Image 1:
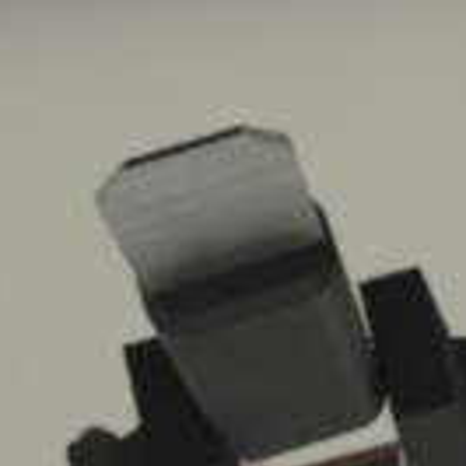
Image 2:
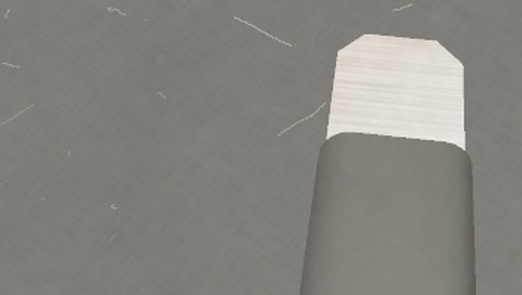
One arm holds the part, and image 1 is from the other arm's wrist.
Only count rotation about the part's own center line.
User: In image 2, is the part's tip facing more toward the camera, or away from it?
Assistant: Away

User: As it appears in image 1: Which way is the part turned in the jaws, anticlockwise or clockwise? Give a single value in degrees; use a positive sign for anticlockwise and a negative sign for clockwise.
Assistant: 2

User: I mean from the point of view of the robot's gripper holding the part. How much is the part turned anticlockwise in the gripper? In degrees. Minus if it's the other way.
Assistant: -2

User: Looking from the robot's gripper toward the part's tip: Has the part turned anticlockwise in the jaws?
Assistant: No

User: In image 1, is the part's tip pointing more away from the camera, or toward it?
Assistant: Toward

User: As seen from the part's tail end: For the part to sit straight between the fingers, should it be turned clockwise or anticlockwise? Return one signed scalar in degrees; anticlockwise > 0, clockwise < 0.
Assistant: 2
